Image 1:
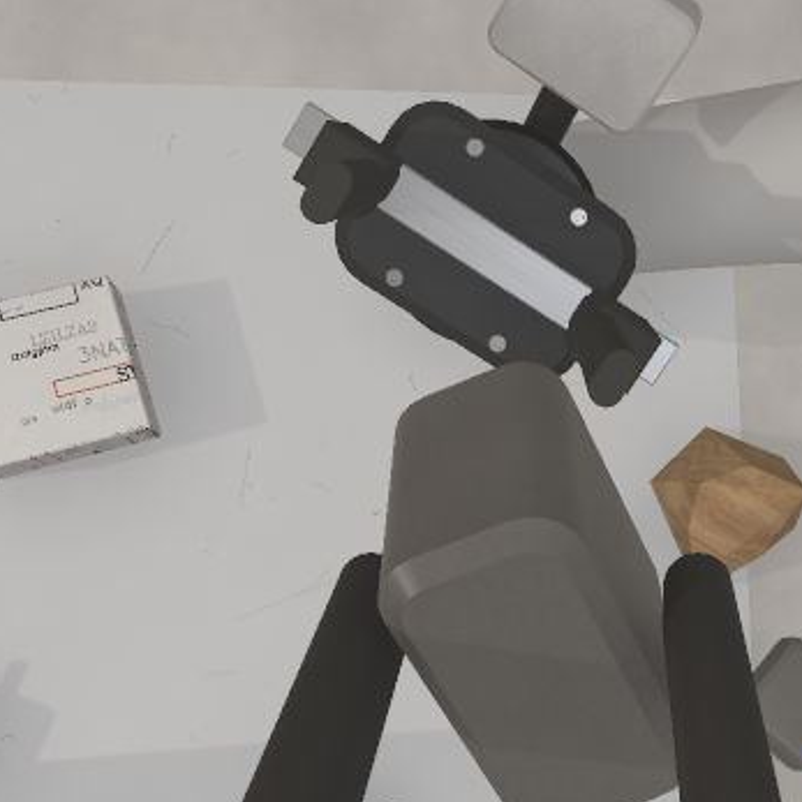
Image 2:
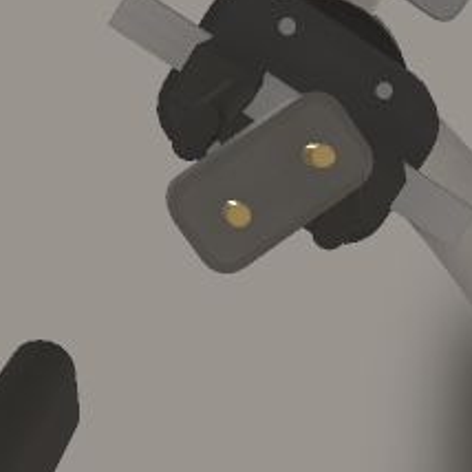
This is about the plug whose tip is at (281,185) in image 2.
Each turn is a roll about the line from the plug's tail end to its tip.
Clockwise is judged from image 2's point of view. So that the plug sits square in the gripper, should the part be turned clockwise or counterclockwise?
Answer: counterclockwise
